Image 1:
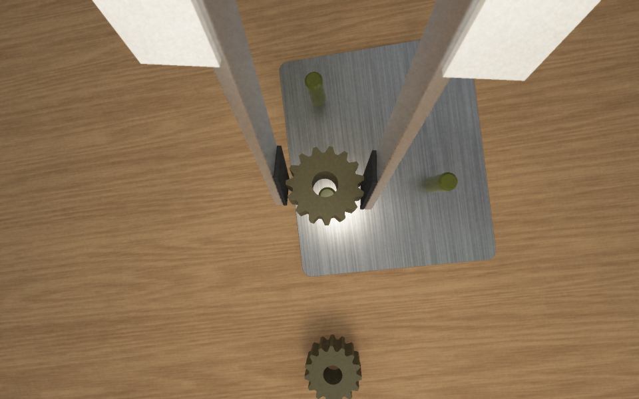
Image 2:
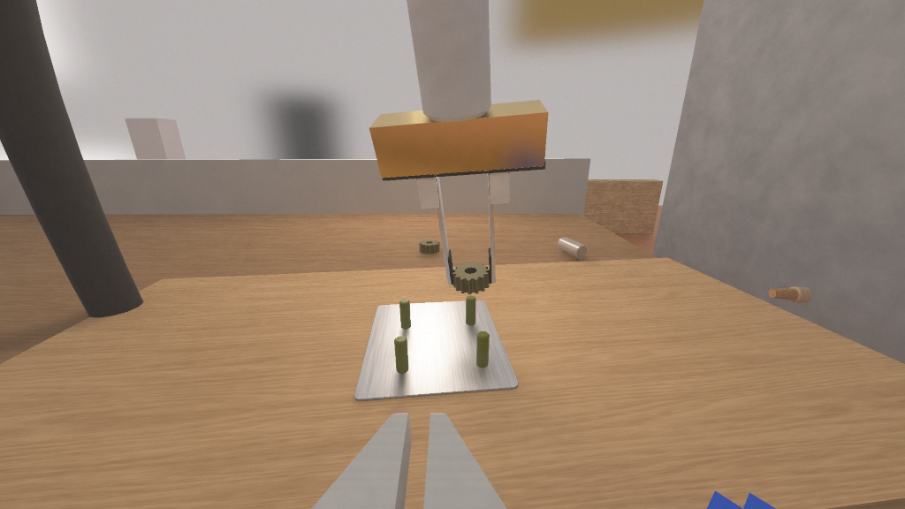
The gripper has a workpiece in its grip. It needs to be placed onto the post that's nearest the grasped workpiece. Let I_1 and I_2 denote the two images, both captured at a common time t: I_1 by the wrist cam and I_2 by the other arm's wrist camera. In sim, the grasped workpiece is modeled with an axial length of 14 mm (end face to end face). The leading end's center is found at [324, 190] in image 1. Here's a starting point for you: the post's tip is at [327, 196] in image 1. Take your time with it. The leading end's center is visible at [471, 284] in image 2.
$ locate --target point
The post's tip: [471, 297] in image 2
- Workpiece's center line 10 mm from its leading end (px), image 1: [325, 185]
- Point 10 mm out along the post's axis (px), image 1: [325, 195]
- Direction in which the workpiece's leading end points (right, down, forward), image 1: [0.01, 0.15, 0.99]
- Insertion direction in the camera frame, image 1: [0.09, 0.00, 1.00]
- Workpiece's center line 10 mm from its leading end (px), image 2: [470, 274]
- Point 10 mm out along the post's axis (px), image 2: [471, 287]
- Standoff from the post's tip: 14 mm
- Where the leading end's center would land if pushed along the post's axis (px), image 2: [471, 298]
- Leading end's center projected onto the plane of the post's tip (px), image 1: [326, 191]
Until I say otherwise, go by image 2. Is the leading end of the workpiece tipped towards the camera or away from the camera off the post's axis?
Away
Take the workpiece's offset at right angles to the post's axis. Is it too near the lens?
Yes
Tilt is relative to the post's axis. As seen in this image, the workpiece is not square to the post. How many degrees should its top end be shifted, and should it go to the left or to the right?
4 degrees, to the right
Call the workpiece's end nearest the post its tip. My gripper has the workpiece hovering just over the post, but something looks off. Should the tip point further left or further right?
Further left.
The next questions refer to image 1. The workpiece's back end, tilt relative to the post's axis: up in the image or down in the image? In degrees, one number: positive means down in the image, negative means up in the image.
-8
